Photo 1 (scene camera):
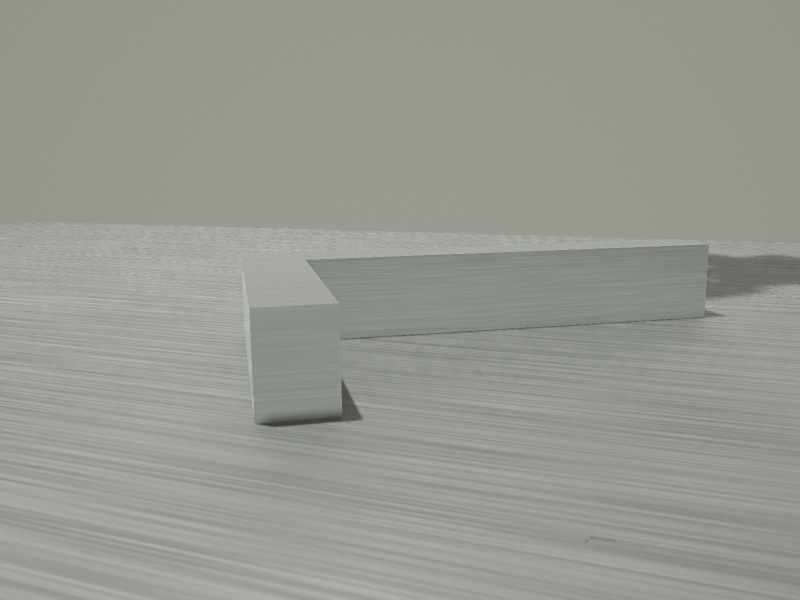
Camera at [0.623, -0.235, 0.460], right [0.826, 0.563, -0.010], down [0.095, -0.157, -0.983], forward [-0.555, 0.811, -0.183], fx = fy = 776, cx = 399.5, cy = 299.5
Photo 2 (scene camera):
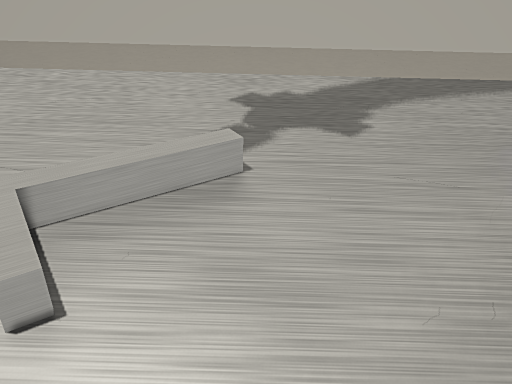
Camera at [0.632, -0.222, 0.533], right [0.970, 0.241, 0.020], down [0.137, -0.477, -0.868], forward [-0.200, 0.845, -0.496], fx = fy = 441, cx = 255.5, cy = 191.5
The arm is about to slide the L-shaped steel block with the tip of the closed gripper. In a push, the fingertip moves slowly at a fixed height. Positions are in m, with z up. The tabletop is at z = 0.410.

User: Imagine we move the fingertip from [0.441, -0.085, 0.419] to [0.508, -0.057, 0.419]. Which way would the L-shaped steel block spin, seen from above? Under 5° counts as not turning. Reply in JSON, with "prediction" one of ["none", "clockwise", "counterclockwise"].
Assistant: {"prediction": "none"}

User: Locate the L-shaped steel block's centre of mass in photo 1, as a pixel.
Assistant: [428, 297]
